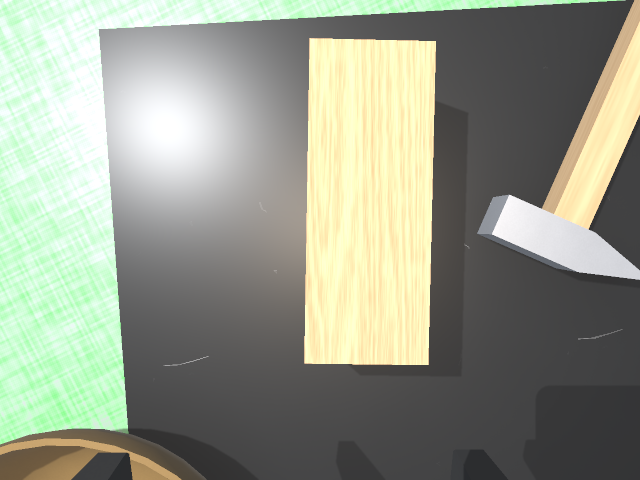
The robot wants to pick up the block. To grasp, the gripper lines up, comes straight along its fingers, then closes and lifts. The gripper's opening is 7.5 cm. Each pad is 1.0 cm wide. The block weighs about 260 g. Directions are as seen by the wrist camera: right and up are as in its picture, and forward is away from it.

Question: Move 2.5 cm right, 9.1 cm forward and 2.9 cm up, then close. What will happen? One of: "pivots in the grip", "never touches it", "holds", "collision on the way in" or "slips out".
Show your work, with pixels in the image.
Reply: Open fingertips: (274, 297) and (451, 296)
Their height above the table: 5.5 cm
Way in: clear.
The fingers overlap it by 1.3 cm from their tips.
Width at the pads: 4.9 cm
Once gripped, the pads press on it head-on.
Weight: about 260 g
Center of mass: (361, 206)
The pads can hold that.
Answer: holds

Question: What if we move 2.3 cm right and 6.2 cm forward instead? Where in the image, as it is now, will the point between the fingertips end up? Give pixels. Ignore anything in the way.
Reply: (364, 385)

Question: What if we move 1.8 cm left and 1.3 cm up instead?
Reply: (213, 411)

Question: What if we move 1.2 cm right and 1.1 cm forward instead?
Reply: (342, 445)

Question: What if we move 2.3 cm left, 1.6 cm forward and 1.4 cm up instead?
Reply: (208, 386)
